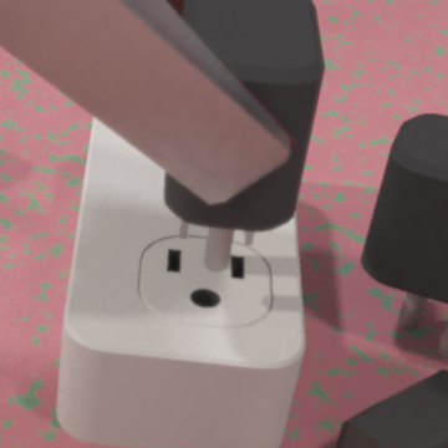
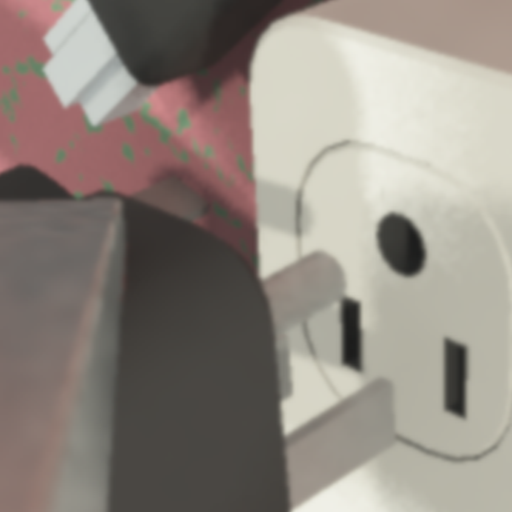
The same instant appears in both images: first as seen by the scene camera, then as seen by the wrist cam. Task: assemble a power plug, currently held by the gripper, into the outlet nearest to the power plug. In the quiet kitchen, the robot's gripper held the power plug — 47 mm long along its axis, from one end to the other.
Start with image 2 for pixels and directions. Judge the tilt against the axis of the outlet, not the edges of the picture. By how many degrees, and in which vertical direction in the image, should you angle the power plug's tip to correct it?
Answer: 2.2° down
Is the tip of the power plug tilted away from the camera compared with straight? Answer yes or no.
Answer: no
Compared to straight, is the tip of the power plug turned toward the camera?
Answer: Yes
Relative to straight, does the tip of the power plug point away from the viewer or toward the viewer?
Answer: toward
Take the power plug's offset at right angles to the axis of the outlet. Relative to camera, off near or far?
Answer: Far
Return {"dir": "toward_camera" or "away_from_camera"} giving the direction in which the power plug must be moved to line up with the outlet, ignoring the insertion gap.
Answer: {"dir": "toward_camera"}
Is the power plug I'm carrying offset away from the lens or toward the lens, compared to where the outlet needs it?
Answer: It's offset away from the lens.
